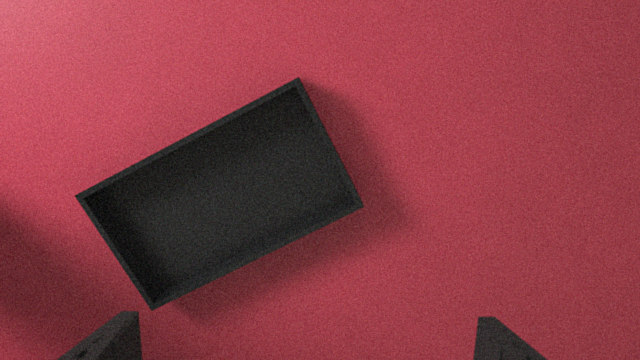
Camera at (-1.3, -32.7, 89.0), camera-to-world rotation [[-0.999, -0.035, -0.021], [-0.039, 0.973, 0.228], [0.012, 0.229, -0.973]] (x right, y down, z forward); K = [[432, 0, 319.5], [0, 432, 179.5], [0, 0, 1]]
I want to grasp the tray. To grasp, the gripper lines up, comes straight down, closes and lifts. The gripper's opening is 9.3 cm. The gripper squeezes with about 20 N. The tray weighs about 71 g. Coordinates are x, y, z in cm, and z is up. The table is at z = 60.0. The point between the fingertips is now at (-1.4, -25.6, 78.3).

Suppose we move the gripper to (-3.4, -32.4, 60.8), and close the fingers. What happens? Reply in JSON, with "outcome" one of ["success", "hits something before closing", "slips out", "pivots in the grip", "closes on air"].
{"outcome": "hits something before closing"}
